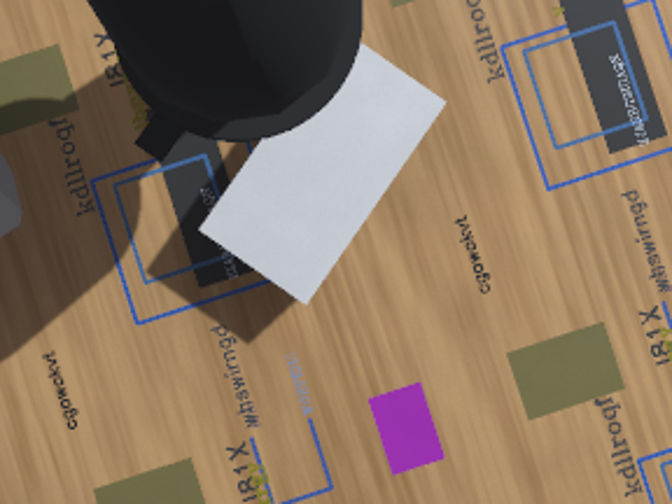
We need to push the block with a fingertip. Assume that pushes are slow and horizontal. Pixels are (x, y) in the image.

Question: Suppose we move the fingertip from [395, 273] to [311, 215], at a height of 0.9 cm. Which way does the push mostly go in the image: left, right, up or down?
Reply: left

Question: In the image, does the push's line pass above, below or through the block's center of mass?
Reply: Below it

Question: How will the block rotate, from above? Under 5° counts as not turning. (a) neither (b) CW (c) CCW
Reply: b
